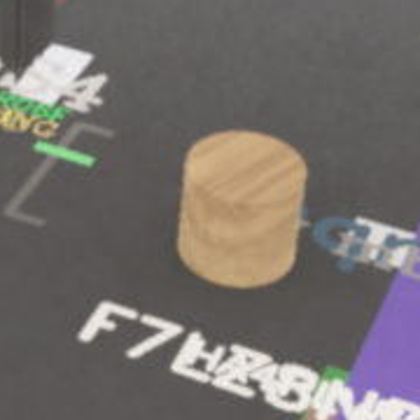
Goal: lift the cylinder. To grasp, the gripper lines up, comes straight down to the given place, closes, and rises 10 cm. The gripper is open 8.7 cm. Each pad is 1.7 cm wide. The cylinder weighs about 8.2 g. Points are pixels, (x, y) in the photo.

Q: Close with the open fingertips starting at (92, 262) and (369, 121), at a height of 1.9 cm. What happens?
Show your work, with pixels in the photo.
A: Way in: clear.
The fingers overlap it by 0.5 cm from their tips.
Width at the pads: 2.6 cm
Once gripped, the pads press on it head-on.
Weight: about 8.2 g
Center of mass: (241, 208), 0.0 cm horizontally from the middle of where it's gripped
The pads can hold that.
Answer: It's held firmly, and lifts cleanly.
